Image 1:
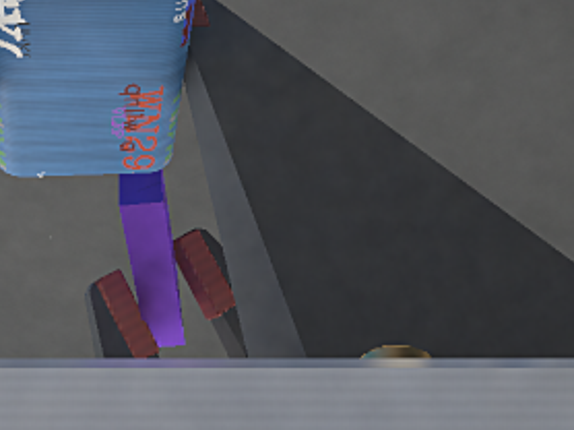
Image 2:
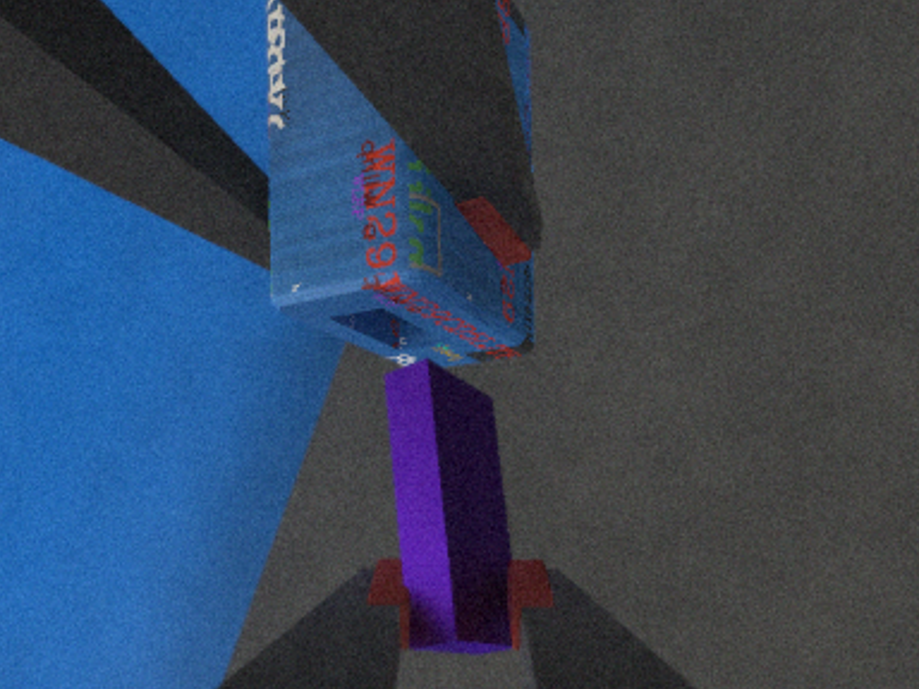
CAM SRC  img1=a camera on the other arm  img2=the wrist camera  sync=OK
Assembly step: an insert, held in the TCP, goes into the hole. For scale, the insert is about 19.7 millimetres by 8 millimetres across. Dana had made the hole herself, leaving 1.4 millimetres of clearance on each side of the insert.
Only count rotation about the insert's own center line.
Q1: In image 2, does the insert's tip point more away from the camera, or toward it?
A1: Away
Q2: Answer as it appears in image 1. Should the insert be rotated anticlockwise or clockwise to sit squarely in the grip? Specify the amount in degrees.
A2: Anticlockwise, 32.1°
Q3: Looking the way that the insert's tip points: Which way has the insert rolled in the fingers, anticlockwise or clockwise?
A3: Anticlockwise
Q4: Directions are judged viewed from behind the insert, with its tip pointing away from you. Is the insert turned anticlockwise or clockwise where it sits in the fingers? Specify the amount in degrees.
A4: Anticlockwise, 32.1°
